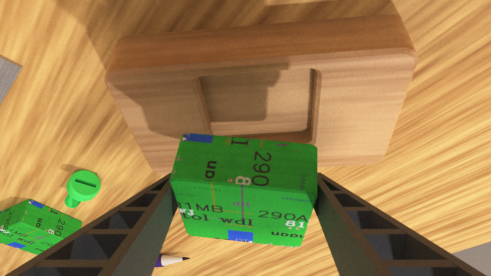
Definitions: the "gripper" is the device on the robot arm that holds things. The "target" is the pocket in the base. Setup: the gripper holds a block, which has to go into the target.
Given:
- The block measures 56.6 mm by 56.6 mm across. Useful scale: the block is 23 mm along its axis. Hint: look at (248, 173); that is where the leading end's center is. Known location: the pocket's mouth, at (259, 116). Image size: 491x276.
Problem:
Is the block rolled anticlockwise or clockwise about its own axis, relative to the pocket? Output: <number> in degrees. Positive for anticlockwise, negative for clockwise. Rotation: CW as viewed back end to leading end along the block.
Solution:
-5
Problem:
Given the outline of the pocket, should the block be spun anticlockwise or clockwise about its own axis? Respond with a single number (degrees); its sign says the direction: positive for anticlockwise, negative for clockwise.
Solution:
5
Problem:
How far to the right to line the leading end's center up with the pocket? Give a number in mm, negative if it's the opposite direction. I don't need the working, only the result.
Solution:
5.9
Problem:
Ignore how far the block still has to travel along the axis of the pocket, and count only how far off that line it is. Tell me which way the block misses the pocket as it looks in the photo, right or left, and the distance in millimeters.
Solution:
Left, 5.9 millimeters
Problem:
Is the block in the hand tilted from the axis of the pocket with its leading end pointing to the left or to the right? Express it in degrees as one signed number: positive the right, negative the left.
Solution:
7
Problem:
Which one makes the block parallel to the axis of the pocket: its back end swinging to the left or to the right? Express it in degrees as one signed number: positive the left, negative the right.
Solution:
-7
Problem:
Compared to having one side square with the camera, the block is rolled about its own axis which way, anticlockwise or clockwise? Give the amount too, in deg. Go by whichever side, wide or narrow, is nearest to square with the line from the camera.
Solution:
4° anticlockwise
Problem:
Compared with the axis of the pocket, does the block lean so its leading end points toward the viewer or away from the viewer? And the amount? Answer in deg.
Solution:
1° toward
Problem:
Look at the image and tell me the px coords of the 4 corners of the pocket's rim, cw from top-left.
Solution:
(193, 79), (318, 70), (312, 145), (213, 151)
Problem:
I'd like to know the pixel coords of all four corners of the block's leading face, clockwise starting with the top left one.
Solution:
(183, 132), (316, 144), (300, 205), (197, 194)
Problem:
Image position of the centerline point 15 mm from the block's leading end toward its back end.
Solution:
(244, 201)
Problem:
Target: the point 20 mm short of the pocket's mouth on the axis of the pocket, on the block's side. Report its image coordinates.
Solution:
(260, 146)
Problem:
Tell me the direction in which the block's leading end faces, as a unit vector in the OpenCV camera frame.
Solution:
[0.12, -0.80, 0.59]
